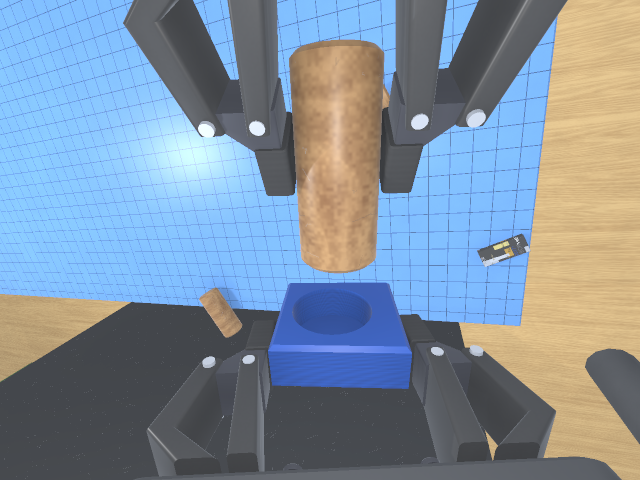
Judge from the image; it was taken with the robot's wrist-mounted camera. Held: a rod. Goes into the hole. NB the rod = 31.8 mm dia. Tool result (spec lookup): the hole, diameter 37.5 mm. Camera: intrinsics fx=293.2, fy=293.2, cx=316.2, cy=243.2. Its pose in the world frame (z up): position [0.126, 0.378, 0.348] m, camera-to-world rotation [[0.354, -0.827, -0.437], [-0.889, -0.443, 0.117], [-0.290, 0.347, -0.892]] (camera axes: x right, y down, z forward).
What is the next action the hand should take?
Shift the rod 3 mm left and 2 mm away from the camera. Then slide it straight in.
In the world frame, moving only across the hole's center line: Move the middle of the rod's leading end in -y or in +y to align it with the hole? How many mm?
+y, 3 mm
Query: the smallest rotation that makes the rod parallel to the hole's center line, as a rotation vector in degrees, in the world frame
[0, 0, 0]
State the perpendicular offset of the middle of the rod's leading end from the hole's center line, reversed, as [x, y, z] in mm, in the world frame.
[-1.5, 3.4, -1.4]
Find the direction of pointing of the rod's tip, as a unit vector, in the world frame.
[-0.92, -0.40, -0.02]
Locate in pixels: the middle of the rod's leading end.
(338, 258)
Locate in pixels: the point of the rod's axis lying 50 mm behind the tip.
(336, 134)
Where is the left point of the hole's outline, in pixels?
(292, 308)
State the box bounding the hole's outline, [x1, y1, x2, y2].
[292, 288, 372, 334]
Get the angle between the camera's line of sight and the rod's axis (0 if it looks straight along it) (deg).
65 degrees
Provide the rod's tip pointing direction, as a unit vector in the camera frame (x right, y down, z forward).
[0.04, 0.93, 0.37]
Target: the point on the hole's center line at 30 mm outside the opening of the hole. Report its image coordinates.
(330, 250)
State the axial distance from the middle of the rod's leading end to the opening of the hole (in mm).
27 mm
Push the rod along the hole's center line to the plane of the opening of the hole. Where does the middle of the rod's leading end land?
(338, 311)
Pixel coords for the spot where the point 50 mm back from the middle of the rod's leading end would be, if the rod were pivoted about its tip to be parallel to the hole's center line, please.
(336, 134)
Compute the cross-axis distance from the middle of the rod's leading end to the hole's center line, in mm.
4 mm
